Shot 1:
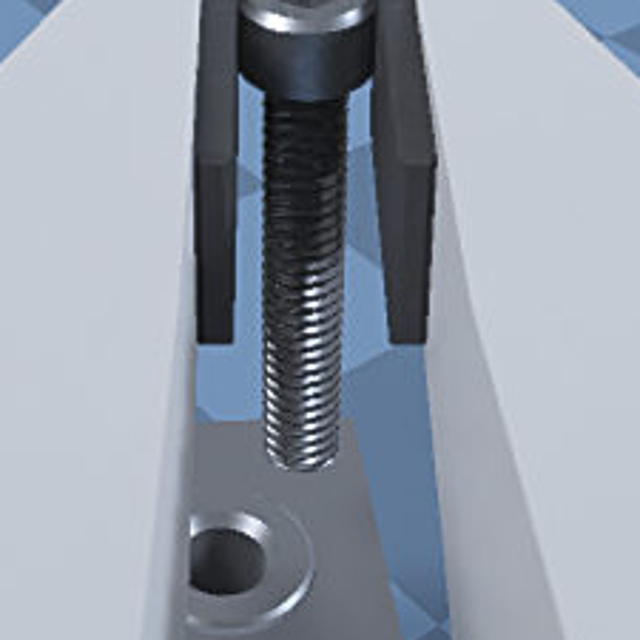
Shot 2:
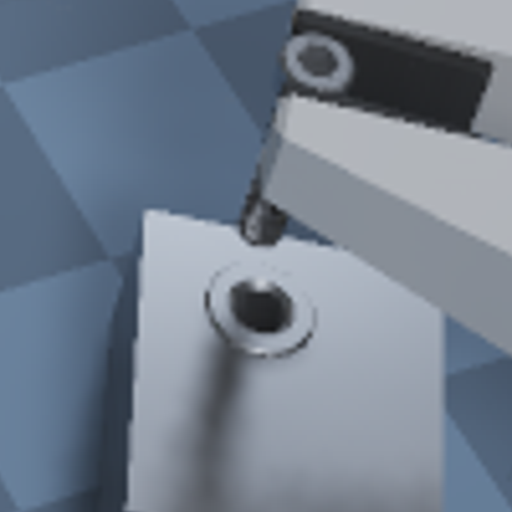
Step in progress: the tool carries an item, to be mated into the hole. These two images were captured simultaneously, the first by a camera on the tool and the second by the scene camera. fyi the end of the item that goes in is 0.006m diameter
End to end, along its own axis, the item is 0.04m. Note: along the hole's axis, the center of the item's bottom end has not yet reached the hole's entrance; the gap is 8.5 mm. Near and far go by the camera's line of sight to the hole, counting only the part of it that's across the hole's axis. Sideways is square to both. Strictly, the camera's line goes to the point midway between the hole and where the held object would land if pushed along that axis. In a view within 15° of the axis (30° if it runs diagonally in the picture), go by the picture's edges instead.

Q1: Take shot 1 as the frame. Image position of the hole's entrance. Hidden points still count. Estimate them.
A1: [222, 552]
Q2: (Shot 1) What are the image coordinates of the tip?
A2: [300, 448]
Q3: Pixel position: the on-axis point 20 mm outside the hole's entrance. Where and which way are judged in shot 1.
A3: [234, 352]
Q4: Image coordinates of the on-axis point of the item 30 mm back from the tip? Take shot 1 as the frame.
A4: [305, 118]
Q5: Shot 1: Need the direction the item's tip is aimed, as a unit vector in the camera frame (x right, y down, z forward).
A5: [0.00, 0.86, 0.50]
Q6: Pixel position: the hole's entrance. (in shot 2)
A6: [261, 306]
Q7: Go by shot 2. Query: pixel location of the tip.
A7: [259, 230]
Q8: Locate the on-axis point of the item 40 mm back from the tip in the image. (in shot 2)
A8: [317, 61]
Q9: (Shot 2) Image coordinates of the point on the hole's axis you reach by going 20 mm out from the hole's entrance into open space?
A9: [291, 219]
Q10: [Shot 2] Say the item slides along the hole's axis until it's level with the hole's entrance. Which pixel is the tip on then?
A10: [246, 267]
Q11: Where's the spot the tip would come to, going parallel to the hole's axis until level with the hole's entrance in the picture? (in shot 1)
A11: [293, 529]
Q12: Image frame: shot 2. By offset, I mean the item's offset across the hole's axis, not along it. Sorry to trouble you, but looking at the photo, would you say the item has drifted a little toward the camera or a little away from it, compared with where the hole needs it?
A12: away
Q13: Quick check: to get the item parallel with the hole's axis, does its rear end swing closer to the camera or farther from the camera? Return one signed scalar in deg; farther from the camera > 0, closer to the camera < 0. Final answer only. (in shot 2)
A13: 3
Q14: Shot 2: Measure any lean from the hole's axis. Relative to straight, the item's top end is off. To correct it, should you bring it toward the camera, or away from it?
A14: away
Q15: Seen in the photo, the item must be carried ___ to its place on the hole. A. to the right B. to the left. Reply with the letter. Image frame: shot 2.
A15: A
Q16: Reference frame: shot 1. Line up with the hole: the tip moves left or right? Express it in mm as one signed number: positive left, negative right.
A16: 5
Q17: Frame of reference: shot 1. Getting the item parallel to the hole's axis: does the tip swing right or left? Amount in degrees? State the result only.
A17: Left, 3°
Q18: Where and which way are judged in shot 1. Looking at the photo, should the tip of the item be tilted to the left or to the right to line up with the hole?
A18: To the left.
